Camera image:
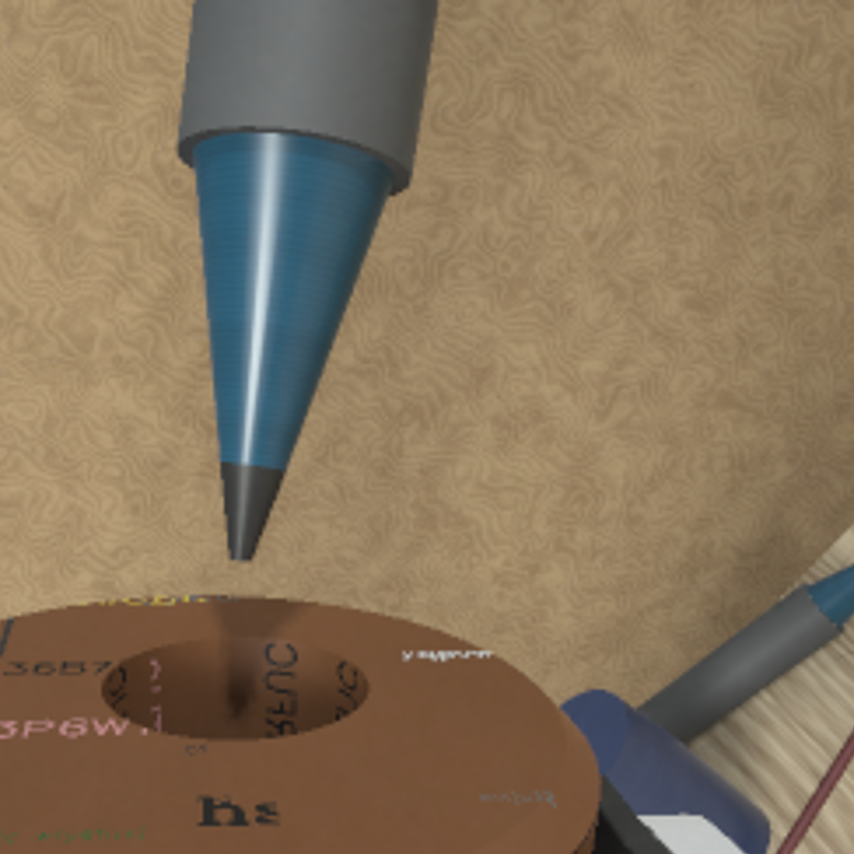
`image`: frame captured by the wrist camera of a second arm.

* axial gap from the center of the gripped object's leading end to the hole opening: 10.1 mm
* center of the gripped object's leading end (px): (240, 561)
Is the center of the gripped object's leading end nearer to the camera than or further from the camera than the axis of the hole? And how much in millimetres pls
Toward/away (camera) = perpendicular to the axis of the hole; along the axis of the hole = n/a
2.9 mm nearer
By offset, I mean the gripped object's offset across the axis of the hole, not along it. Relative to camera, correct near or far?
Far
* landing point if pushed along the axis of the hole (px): (240, 699)
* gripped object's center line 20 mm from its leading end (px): (283, 245)
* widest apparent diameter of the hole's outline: 267 px
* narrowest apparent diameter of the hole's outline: 102 px
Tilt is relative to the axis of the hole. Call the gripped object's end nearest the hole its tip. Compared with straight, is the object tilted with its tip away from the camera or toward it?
It's tilted with its tip toward the camera.
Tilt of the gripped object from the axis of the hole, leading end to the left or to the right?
left
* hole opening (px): (234, 684)
